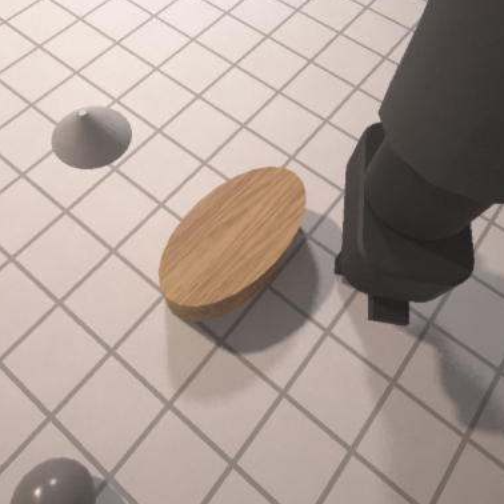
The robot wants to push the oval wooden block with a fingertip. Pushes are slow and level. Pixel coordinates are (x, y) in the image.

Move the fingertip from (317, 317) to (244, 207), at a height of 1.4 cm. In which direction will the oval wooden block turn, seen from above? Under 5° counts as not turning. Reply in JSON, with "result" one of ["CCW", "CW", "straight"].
{"result": "CCW"}

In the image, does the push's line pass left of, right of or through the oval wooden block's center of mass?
Right of it

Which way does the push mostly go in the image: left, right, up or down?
up
